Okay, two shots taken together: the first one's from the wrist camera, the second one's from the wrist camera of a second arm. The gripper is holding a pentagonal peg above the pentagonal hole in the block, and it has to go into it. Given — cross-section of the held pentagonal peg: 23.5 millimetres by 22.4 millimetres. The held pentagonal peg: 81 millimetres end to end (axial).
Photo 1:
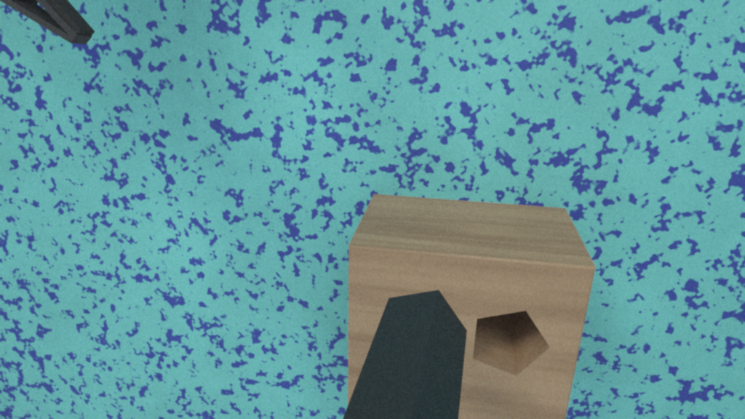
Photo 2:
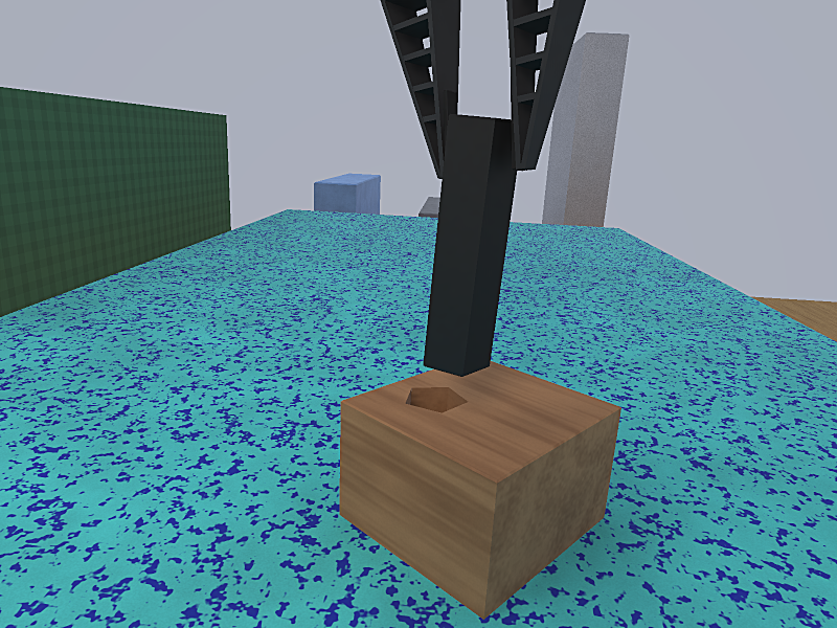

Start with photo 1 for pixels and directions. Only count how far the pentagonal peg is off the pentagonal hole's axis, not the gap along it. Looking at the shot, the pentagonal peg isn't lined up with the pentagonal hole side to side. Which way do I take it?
Right
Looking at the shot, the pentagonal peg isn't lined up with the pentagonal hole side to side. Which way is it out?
Left
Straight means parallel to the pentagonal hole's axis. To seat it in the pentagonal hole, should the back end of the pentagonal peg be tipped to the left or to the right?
right
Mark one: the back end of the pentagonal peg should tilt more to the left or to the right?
right
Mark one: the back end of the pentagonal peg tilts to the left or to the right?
left
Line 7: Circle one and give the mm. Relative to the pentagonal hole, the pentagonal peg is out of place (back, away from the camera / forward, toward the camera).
Forward, toward the camera, 26.6 mm
